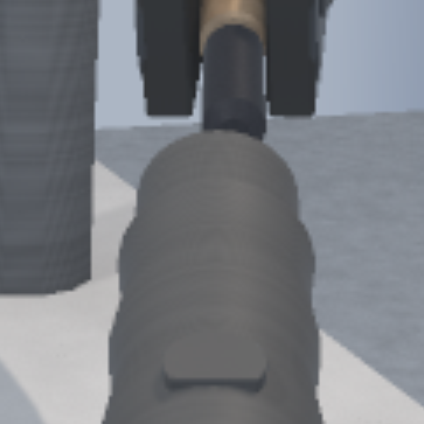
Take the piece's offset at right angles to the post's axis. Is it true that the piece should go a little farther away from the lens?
No

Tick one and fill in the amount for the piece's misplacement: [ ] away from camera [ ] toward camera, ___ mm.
Away from camera, 2.0 mm

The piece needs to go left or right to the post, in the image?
Right

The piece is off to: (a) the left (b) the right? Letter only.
a
